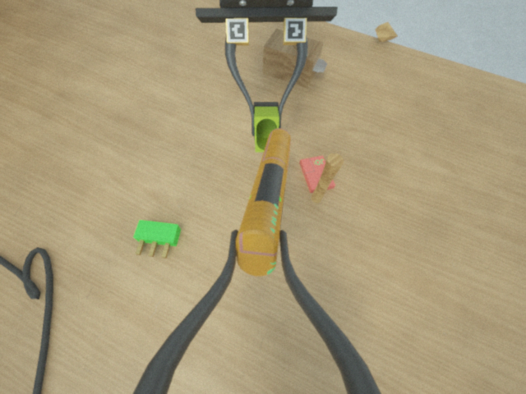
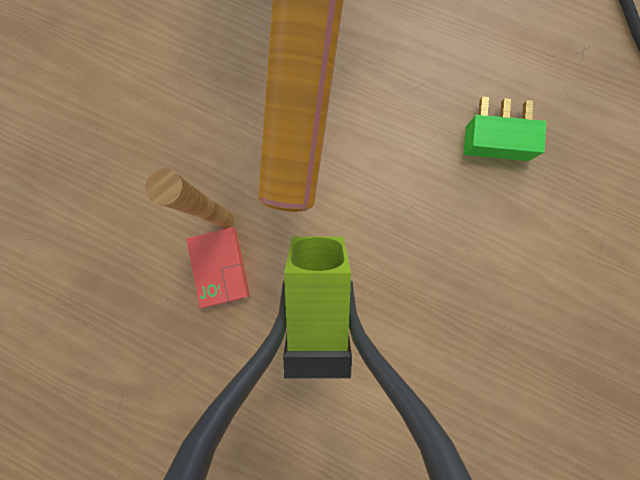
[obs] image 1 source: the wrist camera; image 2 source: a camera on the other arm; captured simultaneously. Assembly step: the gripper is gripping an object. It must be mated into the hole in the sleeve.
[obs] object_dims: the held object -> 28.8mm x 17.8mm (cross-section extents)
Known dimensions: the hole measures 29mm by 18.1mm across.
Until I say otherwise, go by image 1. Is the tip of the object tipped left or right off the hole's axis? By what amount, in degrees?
right, 8 degrees

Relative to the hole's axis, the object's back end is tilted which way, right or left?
left

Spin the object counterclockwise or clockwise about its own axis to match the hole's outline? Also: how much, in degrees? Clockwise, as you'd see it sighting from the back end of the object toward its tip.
counterclockwise, 1 degree

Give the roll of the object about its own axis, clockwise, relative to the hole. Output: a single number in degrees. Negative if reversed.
+1

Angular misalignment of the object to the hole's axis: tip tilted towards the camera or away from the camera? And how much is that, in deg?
away, 1 degree

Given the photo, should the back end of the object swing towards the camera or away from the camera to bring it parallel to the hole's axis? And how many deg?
away, 1 degree

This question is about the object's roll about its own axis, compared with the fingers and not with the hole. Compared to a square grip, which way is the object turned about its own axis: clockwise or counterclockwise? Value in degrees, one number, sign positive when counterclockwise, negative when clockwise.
0

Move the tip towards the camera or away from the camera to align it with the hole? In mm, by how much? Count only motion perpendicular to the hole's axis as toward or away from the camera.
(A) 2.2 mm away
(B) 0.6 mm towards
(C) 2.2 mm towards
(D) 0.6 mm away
C
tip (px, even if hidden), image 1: (279,145)
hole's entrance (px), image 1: (266,135)
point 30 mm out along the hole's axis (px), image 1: (267,149)
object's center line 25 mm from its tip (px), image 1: (276,158)
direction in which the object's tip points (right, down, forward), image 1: [0.14, -0.57, 0.81]
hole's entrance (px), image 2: (317,252)
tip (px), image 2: (288,199)
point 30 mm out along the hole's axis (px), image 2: (317,165)
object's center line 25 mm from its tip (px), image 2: (296,120)
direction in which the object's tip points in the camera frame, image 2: [-0.14, 0.91, 0.38]
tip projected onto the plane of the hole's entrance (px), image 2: (289,250)
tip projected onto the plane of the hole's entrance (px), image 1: (278,136)
